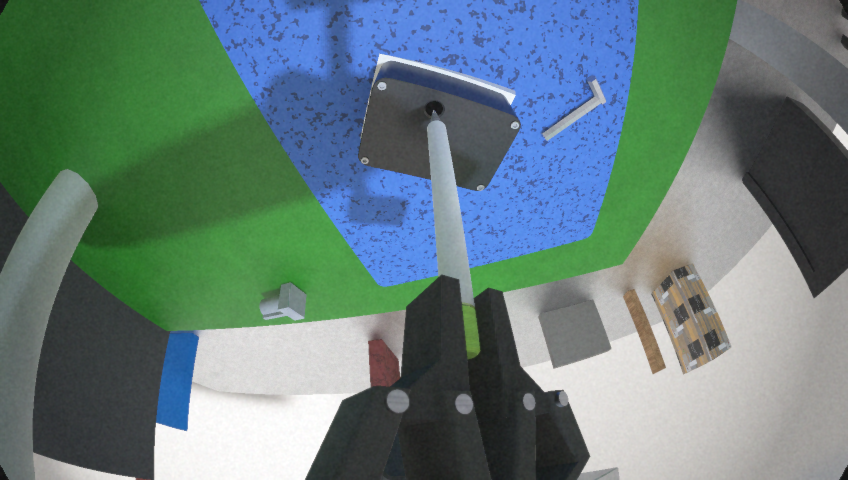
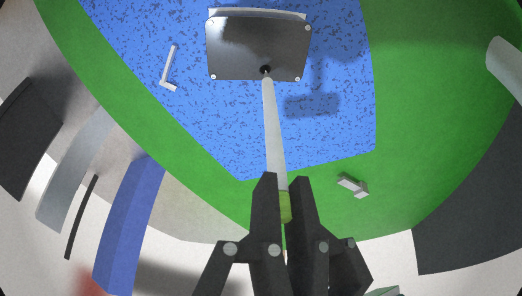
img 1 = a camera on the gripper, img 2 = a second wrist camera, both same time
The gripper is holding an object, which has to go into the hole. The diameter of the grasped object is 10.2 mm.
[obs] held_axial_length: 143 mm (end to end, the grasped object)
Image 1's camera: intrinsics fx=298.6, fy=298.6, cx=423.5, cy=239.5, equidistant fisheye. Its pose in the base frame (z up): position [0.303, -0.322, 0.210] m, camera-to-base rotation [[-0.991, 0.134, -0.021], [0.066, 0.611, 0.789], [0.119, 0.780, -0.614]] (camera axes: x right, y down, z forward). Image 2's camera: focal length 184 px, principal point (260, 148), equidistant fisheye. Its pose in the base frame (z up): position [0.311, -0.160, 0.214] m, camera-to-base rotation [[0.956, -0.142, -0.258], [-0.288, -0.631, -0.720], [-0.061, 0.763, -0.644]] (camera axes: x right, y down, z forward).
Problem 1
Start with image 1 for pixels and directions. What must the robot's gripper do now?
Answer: It's lined up and straight, so guide it straight in.
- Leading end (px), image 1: (433, 110)
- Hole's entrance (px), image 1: (434, 109)
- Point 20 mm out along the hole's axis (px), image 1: (435, 124)
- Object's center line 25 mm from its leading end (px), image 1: (436, 130)
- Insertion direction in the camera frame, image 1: [-0.01, -0.76, 0.64]
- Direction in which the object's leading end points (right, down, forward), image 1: [-0.03, -0.77, 0.64]
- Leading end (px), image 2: (265, 70)
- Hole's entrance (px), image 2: (265, 70)
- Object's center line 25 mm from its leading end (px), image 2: (267, 83)
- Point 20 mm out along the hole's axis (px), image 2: (267, 79)
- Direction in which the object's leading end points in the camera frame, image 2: [-0.03, -0.77, 0.64]
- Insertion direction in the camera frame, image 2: [-0.05, -0.77, 0.64]
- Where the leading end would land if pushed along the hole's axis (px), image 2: (265, 70)
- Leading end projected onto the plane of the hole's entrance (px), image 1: (433, 109)
